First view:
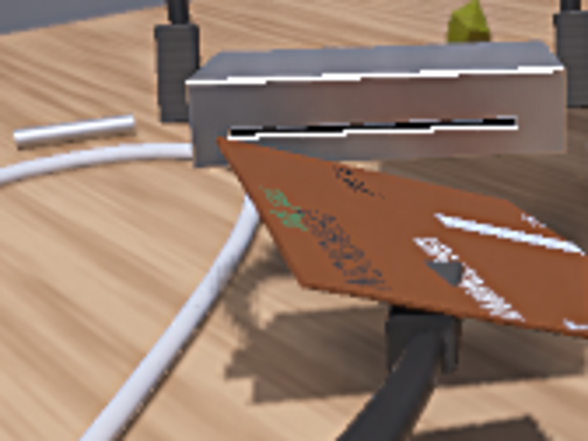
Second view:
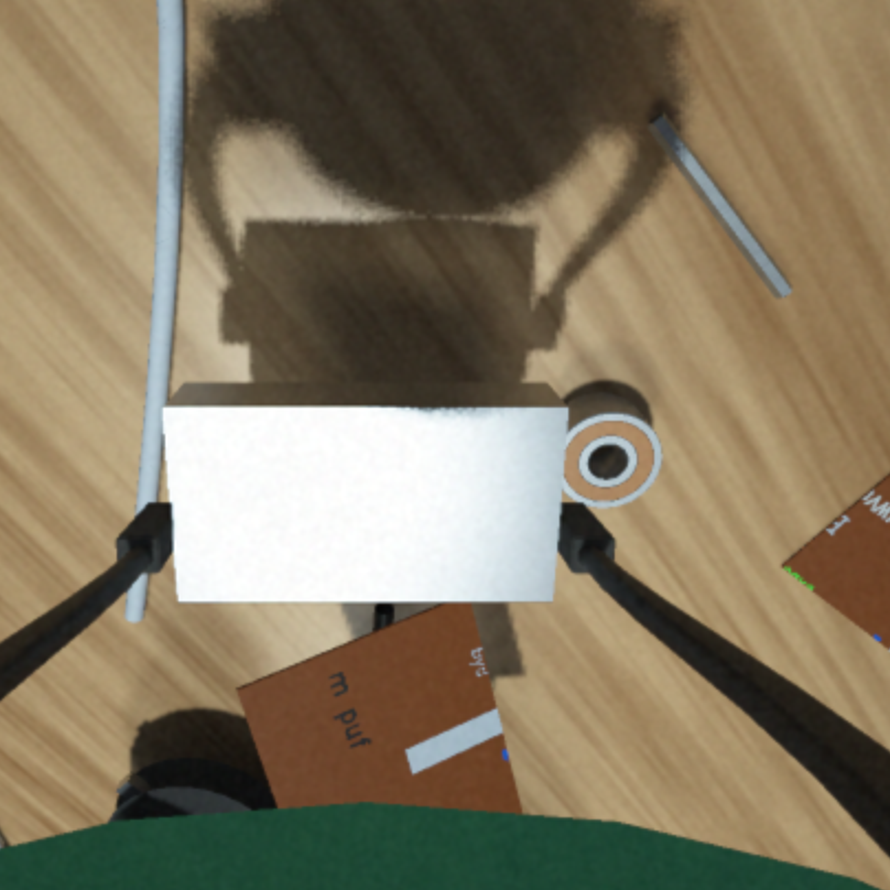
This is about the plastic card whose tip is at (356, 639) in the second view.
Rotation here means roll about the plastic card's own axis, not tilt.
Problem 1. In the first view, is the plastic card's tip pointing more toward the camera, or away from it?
Away

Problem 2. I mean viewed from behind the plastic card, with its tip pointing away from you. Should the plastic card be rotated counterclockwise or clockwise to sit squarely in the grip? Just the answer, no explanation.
Counterclockwise

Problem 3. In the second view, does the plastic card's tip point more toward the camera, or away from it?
Toward
